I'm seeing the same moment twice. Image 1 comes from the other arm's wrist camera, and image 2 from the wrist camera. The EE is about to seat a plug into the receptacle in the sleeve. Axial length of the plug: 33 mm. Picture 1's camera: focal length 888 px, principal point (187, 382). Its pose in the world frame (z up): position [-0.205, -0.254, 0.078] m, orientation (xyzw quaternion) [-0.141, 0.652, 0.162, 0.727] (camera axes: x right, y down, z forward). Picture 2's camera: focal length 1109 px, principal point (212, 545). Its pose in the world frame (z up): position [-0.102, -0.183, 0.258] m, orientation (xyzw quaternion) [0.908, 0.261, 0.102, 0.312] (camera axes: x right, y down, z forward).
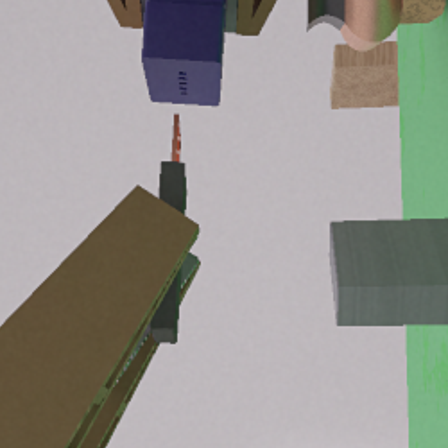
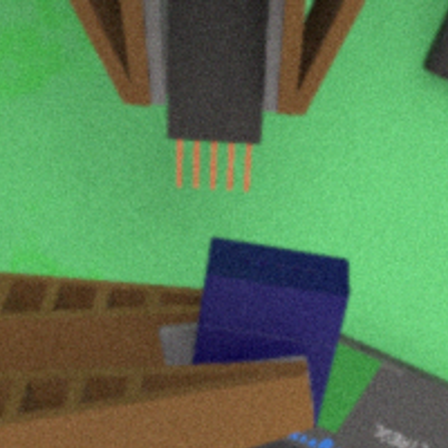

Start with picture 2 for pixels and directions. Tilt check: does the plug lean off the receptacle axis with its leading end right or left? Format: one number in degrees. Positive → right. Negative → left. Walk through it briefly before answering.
Leading end at (212, 188)
20 mm back along its center line: (217, 49)
If it were straight, that would be at (233, 52)
The difference has a component of 15.5 px left
At about 7.23 px/mm, that's 15.5 / 7.23 = 2.1 mm
Its rear end leans asin(2.1 / 20) = 6° that way, so its leading end points right
Final answer: 6

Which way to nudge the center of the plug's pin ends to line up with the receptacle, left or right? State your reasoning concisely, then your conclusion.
Leading end at (212, 188), receptacle at (279, 266)
Gap along the axis ≈ 10.7 mm
Pushed straight in, it lands at (203, 252)
Its miss has a component of 77.2 px left
Scale that way ≈ 6.36 px/mm
Offset = 77.2 / 6.36 = 12.1 mm
Final answer: Right

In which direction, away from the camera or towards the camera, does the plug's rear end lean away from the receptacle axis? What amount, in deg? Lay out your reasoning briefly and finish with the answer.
If it were straight, the plug would be seen about 65° from end-on
It's seen about 66° from end-on
Its rear end leans 66 - 65 = 1° away from the camera, so its leading end points towards the camera
Final answer: Away, 1 degree
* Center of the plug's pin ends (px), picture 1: (177, 128)
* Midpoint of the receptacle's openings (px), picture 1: (183, 83)
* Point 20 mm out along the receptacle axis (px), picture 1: (174, 203)
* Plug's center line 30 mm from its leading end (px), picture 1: (165, 320)
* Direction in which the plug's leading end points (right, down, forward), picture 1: [0.06, -0.99, 0.10]
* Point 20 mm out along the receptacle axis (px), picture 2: (304, 142)
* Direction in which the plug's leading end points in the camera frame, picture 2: [-0.04, 0.75, 0.66]
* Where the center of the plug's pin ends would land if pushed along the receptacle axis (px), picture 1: (183, 58)
